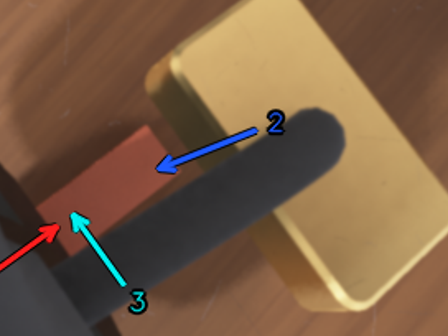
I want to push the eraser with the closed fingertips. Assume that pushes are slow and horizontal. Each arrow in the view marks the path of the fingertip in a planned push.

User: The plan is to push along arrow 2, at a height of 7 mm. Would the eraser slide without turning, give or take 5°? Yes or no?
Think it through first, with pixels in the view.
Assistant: The push goes from (254, 130) to (159, 168).
In the view, it goes mostly left.
The center of mass is at (106, 191).
The push's line passes through the center of mass.
Pushing left, through the center of mass, slides it with almost no turn.
Answer: Yes
